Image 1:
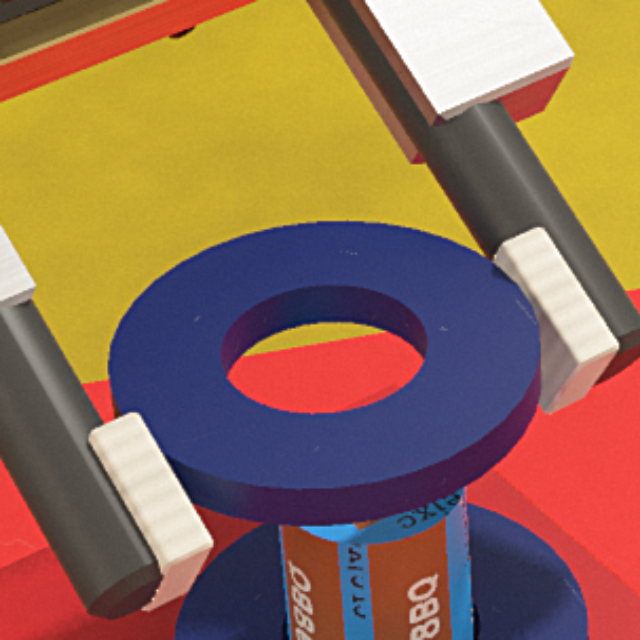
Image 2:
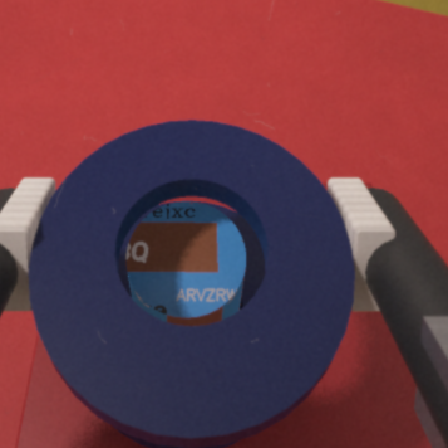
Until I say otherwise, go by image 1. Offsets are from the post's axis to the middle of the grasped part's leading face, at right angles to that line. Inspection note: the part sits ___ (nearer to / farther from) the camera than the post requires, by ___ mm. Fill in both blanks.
Farther from, 6 mm

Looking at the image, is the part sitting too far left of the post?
Yes

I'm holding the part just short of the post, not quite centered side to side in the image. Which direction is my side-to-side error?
Leftward.

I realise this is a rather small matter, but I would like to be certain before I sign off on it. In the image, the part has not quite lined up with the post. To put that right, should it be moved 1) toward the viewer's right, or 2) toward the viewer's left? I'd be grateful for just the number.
1
